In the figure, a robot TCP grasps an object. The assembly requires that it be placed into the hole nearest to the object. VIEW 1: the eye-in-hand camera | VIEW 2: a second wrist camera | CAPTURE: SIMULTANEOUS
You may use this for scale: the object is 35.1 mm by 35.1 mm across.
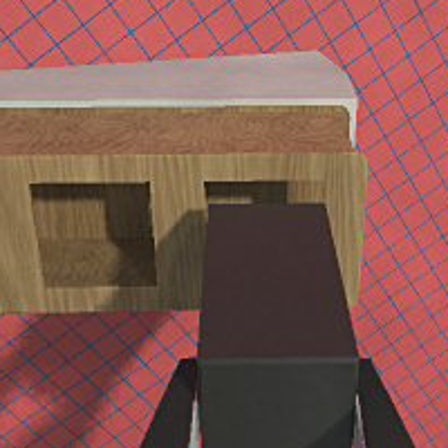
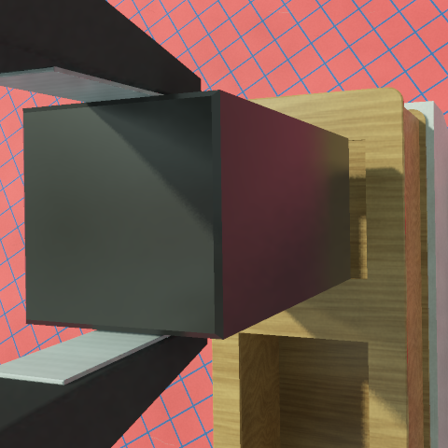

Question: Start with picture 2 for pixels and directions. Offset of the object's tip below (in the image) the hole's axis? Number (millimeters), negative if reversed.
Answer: -0.4
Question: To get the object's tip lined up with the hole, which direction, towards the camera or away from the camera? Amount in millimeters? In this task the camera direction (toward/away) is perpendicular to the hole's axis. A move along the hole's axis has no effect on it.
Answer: away, 0.1 mm
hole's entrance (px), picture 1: (263, 234)
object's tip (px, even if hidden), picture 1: (266, 254)
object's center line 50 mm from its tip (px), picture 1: (272, 344)
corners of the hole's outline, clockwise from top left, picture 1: (203, 181), (323, 180), (319, 284), (207, 285)
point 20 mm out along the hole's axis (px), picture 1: (265, 263)
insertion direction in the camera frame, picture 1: [-0.03, -0.51, 0.86]
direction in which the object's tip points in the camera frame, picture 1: [-0.03, -0.51, 0.86]
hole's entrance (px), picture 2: (298, 210)
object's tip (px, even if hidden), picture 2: (283, 209)
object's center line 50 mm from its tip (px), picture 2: (202, 212)
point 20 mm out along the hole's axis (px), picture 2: (275, 211)
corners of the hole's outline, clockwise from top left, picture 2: (235, 146), (365, 139), (367, 279), (237, 274)
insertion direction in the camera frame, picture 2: [0.43, -0.01, 0.90]
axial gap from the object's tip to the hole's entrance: 13.4 mm
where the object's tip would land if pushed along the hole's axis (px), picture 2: (298, 208)
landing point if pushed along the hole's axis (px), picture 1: (265, 234)
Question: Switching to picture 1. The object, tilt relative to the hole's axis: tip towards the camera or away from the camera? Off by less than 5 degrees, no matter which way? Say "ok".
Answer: ok
